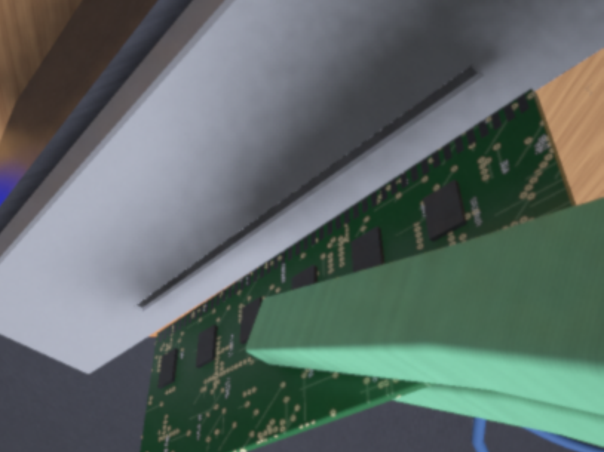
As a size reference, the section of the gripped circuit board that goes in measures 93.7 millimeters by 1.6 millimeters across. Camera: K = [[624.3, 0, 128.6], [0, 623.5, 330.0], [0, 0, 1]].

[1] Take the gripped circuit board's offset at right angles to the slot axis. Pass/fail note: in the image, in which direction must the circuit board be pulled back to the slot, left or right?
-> Left

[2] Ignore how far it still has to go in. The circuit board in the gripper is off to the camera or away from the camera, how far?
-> To the camera, 1.5 mm.

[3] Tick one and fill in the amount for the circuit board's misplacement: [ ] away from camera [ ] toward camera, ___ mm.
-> Toward camera, 1.5 mm

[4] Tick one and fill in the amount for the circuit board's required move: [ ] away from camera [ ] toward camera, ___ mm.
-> Away from camera, 1.5 mm
